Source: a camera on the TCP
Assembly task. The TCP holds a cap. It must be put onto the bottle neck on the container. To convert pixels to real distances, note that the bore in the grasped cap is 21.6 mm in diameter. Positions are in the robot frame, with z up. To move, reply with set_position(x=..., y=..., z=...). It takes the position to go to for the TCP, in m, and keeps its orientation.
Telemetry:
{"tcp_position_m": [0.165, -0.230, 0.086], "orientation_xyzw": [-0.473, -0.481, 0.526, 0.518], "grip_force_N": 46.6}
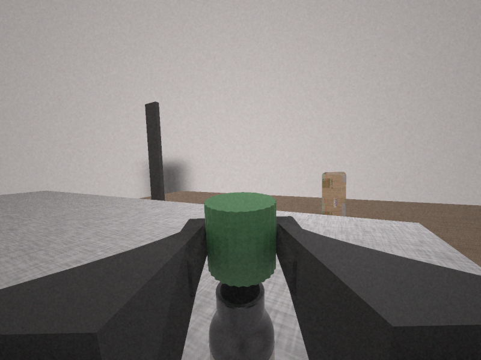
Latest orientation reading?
[-0.473, -0.481, 0.526, 0.518]
